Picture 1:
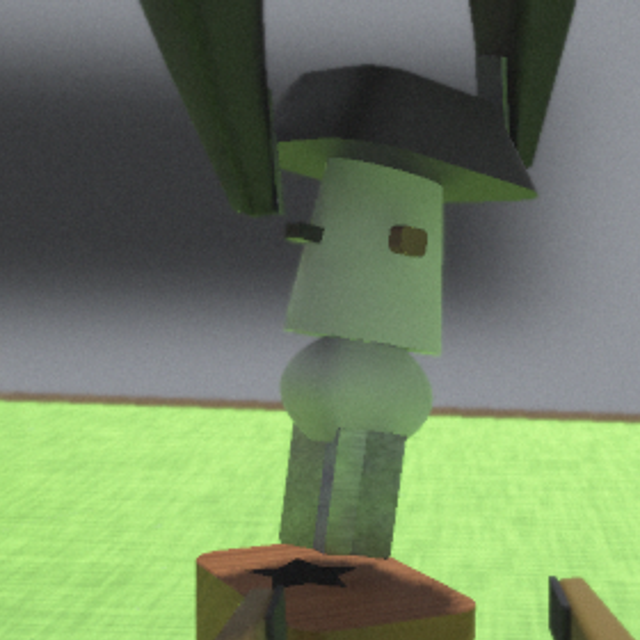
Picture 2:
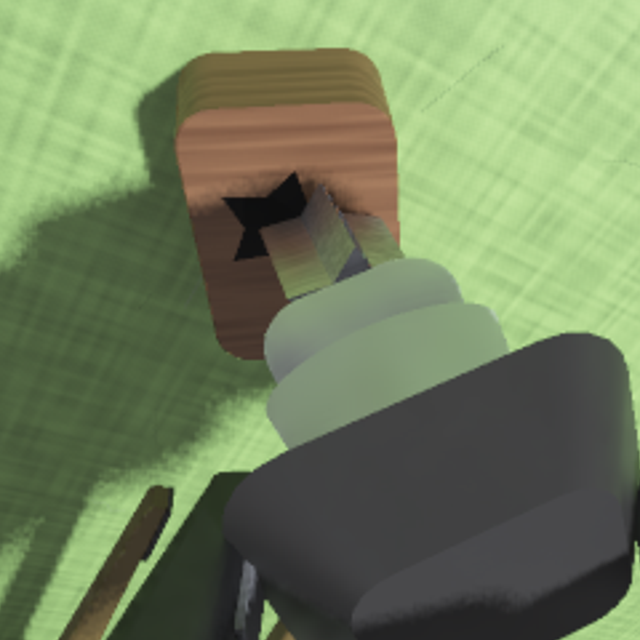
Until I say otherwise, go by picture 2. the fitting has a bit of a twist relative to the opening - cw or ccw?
ccw
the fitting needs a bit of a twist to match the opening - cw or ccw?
cw
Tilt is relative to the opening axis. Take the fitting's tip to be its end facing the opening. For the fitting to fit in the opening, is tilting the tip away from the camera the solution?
No
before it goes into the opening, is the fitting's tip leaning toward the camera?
no
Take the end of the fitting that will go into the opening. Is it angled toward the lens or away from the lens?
Away from the lens
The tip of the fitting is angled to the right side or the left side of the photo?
It is angled to the left side.
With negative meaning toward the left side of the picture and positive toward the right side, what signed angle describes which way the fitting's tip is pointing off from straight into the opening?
-9.6°
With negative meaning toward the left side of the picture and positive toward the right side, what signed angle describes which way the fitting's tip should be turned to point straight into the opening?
+9.6°
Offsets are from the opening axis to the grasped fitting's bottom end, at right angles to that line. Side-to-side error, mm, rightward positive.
6.8 mm
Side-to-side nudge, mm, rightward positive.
-6.8 mm
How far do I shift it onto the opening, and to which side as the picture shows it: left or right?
6.8 mm to the left
